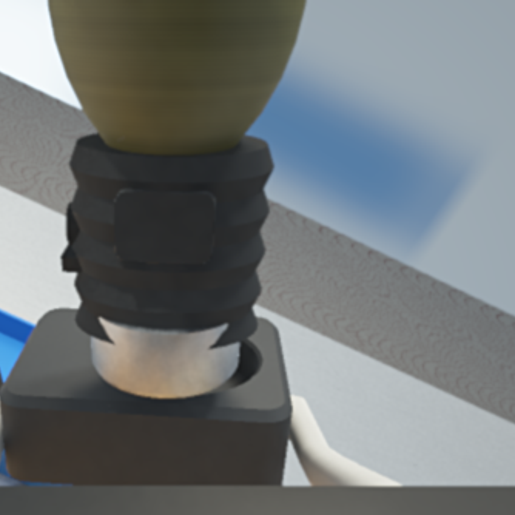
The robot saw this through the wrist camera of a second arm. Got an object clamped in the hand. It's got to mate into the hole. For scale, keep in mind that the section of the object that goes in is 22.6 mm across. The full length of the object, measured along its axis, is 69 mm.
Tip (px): [164, 361]
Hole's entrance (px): [184, 354]
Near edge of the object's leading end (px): [162, 397]
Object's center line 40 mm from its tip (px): [172, 85]
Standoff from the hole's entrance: 4.7 mm
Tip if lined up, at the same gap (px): [185, 330]
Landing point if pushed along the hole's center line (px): [163, 387]
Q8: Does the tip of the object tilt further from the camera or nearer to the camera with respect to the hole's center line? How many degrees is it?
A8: Further, 0.1°
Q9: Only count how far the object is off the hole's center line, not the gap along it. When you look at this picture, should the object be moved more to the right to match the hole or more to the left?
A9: right
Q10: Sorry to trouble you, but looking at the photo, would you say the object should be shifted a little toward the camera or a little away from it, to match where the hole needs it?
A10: away
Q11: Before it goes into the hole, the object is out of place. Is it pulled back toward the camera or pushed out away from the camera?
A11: Pulled back
